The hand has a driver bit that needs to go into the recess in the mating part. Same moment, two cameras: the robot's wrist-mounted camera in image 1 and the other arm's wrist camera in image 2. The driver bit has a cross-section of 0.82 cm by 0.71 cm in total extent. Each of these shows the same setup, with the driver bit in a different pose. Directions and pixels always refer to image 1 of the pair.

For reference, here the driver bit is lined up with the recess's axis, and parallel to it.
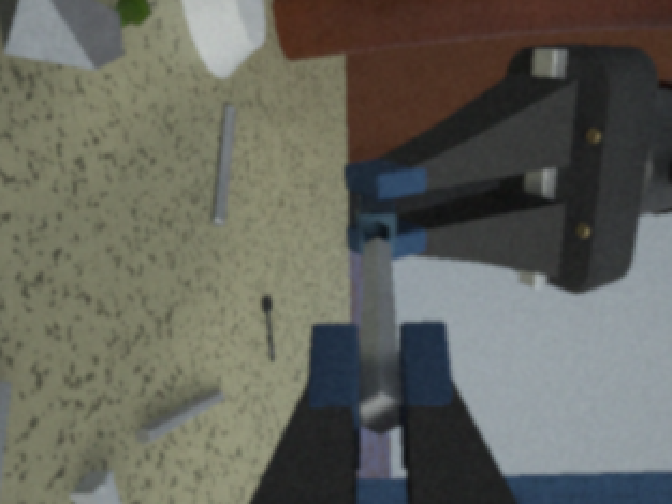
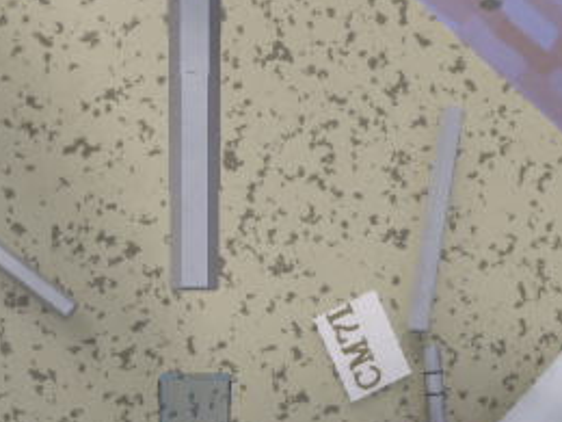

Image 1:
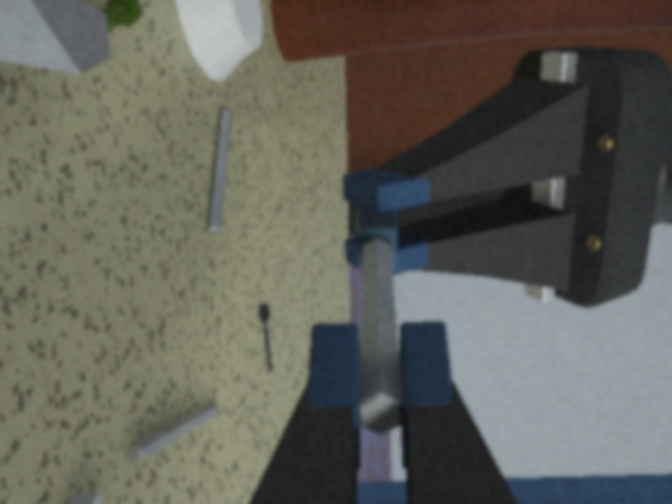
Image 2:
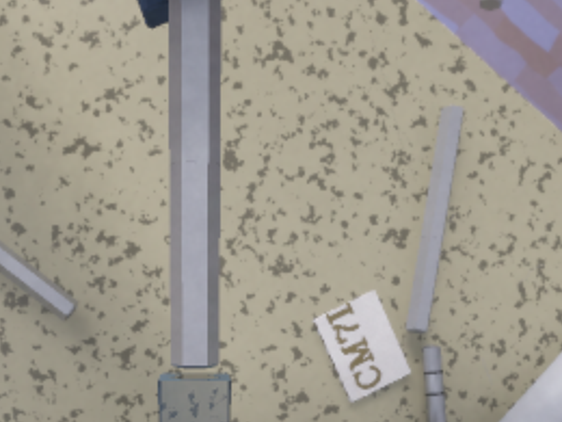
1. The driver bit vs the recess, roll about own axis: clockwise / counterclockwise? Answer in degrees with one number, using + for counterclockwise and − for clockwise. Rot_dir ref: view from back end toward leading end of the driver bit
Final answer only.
0

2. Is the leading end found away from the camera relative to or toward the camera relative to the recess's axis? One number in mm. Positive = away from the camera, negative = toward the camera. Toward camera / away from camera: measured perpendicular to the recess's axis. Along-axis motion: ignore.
-0.1

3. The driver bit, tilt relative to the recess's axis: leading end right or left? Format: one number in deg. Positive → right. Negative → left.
0

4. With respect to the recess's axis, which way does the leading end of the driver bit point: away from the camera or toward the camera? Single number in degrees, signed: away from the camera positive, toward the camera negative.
0

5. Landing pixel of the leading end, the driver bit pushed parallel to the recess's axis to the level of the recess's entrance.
(377, 249)

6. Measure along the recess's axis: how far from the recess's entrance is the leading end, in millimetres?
1.7 mm
